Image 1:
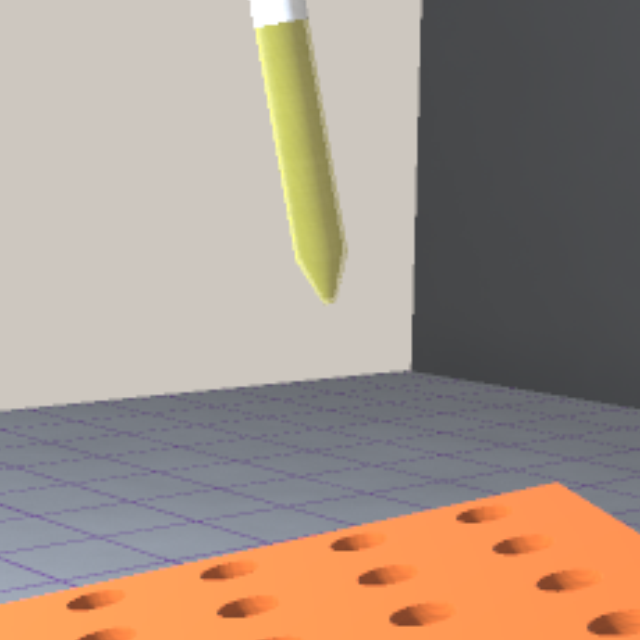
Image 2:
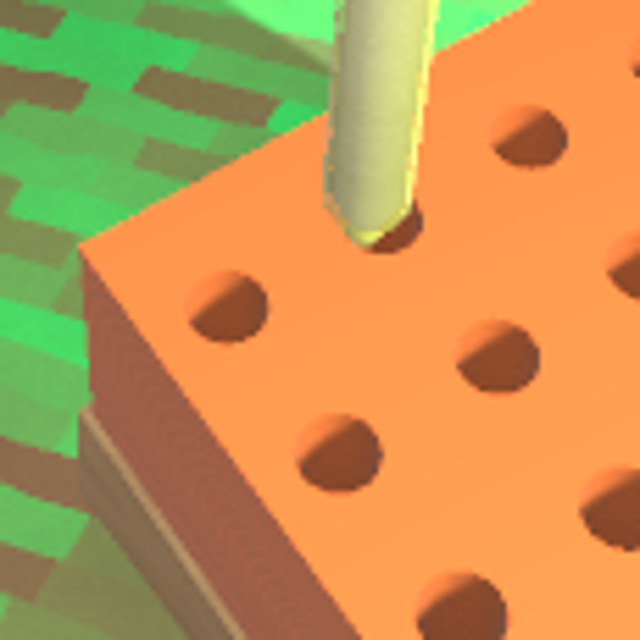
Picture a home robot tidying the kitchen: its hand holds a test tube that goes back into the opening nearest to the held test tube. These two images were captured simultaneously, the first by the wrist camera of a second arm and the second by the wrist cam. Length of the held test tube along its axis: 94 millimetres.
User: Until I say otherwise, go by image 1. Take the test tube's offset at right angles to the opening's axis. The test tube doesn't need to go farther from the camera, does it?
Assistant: Yes, it does.
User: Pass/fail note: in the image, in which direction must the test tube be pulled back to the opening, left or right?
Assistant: Left
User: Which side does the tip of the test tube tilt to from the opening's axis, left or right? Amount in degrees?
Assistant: 0°
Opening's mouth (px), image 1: (359, 542)
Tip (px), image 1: (329, 302)
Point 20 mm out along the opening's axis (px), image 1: (339, 431)
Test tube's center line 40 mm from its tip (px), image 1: (288, 63)
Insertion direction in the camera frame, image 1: [0.16, 0.96, 0.21]
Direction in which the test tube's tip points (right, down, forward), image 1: [0.16, 0.96, 0.21]
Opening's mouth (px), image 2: (337, 452)
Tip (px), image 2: (361, 237)
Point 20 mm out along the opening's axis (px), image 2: (346, 368)
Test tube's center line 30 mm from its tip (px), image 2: (380, 59)
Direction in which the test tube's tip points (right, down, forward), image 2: [0.01, 0.64, 0.77]
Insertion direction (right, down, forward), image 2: [0.01, 0.64, 0.77]
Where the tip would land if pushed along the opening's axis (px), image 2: (340, 433)
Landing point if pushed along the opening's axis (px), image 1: (371, 542)
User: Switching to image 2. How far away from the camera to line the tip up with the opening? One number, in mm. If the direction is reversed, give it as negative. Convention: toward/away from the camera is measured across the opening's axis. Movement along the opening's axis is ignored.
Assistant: -2
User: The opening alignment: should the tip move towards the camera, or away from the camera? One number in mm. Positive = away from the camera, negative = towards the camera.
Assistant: -2
